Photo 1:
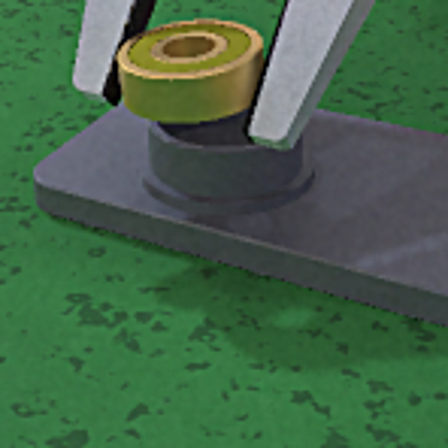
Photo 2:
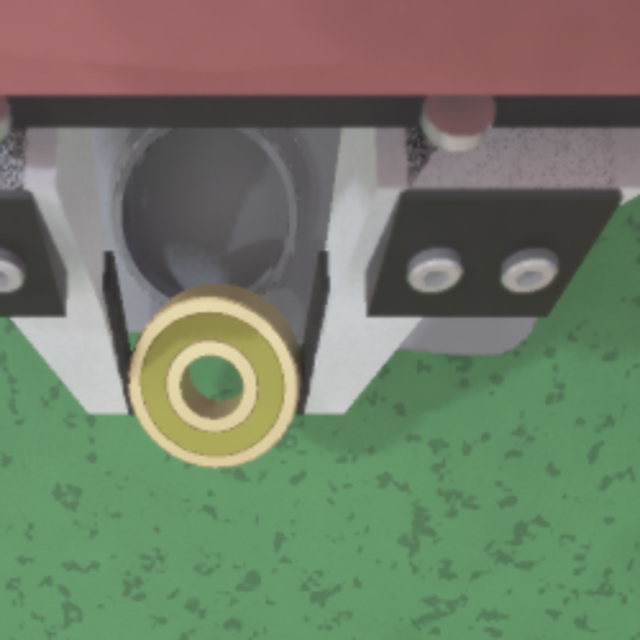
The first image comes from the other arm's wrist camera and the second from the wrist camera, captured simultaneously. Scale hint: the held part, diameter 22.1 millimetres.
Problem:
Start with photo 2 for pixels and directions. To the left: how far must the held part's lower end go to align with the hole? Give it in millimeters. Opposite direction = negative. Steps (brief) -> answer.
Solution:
Leading end at (220, 370), hole at (204, 219)
Gap along the axis ≈ 12.3 mm
Pushed straight in, it lands at (225, 347)
Its miss has a component of 20.5 px to the right
Scale that way ≈ 7.06 px/mm
Offset = 20.5 / 7.06 = 2.9 mm
=> +2.9
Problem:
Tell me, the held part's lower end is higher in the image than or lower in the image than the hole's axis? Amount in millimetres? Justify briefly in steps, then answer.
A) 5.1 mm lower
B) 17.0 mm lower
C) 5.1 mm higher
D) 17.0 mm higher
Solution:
Leading end at (220, 370), hole at (204, 219)
Gap along the axis ≈ 12.3 mm
Pushed straight in, it lands at (225, 347)
Its miss has a component of 127.3 px toward the bottom of the picture
Scale that way ≈ 7.51 px/mm
Offset = 127.3 / 7.51 = 17.0 mm
=> B
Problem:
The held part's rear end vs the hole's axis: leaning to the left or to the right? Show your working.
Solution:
Leading end at (220, 370)
10 mm back along its center line: (208, 394)
If it were straight, that would be at (214, 391)
The difference has a component of 6.3 px to the left
At about 7.96 px/mm, that's 6.3 / 7.96 = 0.8 mm
Its rear end leans asin(0.8 / 10) = 5° that way, so its leading end points to the right
=> left
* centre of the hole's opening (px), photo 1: (224, 116)
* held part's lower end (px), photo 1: (194, 90)
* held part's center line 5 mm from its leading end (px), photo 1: (190, 60)
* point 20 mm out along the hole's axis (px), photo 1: (221, 4)
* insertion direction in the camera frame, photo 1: [0.06, 0.95, 0.30]
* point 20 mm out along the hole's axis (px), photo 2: (191, 241)
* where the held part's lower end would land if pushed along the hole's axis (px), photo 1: (196, 162)
